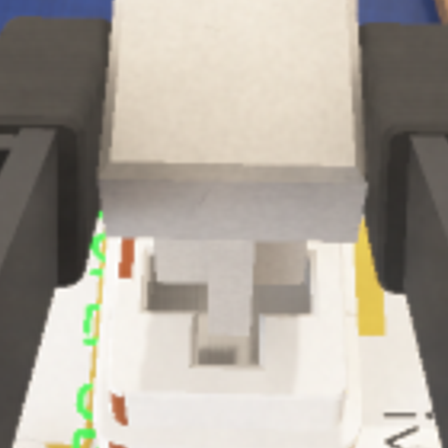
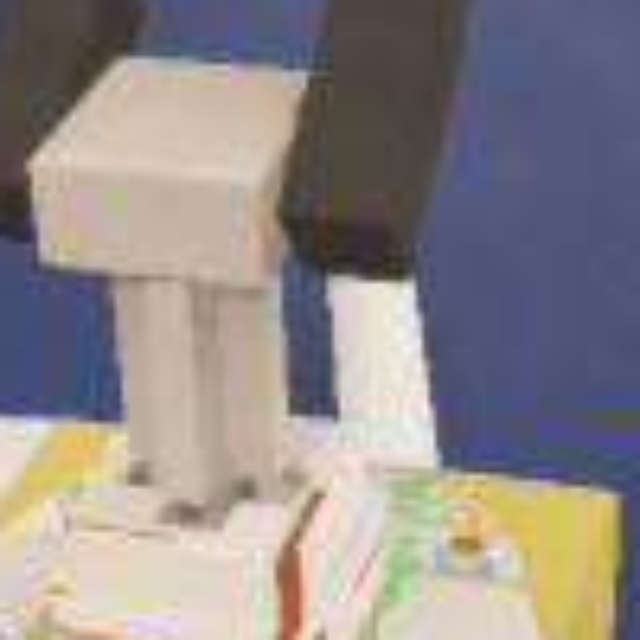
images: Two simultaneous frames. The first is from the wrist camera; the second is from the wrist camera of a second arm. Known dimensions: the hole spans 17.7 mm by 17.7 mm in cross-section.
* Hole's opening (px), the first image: [229, 281]
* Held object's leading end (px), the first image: [230, 264]
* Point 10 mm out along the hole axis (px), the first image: [230, 237]
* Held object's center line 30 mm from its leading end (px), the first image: [233, 113]
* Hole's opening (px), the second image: [214, 473]
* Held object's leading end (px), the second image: [209, 460]
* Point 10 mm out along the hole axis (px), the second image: [207, 389]
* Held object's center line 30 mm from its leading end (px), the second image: [188, 191]
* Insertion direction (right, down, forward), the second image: [0.09, 0.80, 0.59]
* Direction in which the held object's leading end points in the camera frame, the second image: [0.09, 0.81, 0.58]
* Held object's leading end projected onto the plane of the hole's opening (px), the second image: [210, 478]
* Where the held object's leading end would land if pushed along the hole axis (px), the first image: [229, 273]
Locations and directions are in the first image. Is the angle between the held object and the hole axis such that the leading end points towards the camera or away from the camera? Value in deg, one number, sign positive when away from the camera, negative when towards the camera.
0
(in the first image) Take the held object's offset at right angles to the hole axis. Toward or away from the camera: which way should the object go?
Toward the camera
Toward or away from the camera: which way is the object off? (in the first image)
Away from the camera
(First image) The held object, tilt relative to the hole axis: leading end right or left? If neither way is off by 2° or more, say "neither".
neither
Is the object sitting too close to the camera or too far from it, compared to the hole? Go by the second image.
Too close
